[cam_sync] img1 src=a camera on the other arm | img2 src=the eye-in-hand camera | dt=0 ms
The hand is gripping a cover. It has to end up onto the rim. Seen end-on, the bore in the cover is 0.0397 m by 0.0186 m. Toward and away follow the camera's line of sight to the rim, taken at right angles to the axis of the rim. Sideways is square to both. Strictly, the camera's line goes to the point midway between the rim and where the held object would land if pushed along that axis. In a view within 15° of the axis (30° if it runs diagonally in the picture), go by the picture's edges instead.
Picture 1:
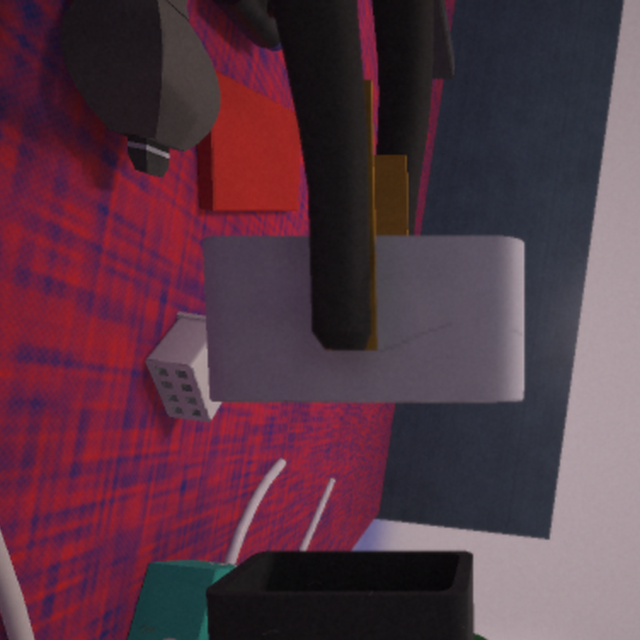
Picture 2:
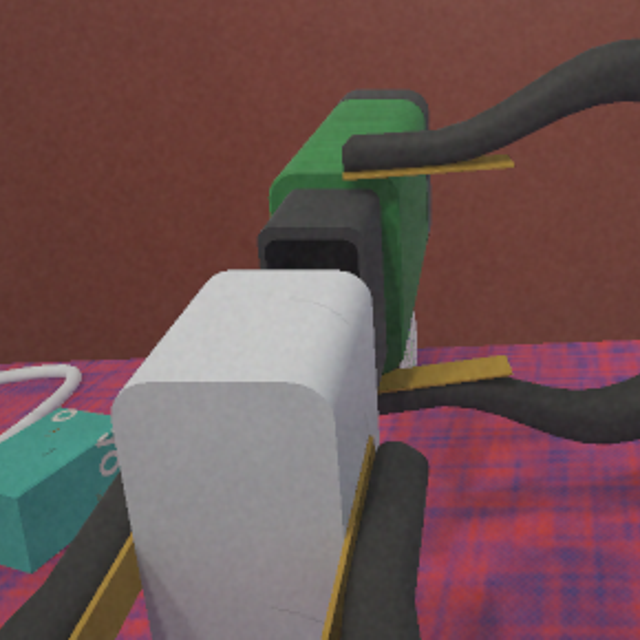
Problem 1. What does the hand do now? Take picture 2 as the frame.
Move the cover 2.1 mm left and 8.1 mm away from the camera. Then slide it straight on.
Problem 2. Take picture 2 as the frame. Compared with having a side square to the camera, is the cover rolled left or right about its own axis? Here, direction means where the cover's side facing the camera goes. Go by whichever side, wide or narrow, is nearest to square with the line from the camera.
left
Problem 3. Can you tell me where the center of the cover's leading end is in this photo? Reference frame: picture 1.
[380, 397]
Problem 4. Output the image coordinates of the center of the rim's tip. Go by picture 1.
[351, 570]
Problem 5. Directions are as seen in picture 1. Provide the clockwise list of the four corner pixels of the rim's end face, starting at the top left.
[197, 594], [258, 550], [474, 550], [466, 594]
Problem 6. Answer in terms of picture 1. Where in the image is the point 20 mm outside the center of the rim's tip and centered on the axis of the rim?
[348, 449]
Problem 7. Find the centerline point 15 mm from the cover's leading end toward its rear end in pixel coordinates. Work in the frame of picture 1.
[378, 295]
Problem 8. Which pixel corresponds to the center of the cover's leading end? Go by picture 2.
[298, 412]
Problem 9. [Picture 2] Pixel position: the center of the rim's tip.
[317, 328]
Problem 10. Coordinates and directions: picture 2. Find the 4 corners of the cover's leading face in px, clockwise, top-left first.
[199, 269], [370, 269], [385, 538], [234, 537]
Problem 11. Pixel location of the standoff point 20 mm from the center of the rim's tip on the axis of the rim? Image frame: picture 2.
[283, 408]
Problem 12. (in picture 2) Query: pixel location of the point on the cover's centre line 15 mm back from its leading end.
[260, 508]
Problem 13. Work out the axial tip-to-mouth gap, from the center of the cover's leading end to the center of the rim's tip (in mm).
28.7
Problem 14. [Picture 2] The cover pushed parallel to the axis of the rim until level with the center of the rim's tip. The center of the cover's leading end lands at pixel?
[344, 295]
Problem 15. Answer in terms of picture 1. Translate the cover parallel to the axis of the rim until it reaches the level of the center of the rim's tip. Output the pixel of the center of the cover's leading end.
[384, 583]
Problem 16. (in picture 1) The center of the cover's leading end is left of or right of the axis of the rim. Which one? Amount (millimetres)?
5.0 mm right
